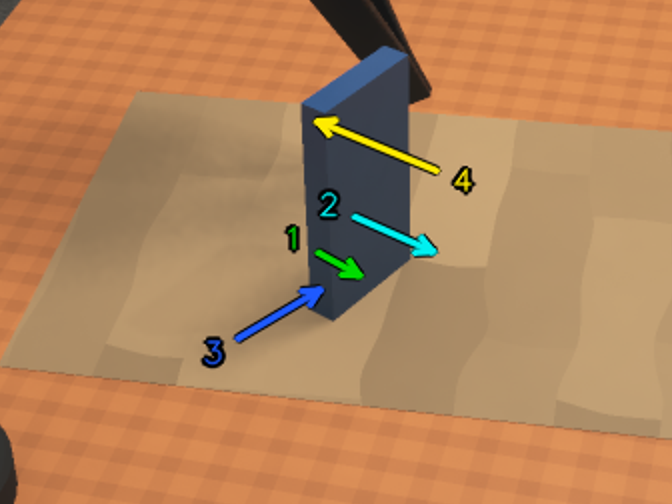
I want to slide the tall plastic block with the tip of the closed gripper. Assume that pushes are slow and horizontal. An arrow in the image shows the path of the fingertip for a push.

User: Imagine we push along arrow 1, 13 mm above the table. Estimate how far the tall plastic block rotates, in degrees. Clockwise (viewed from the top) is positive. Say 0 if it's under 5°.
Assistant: -34
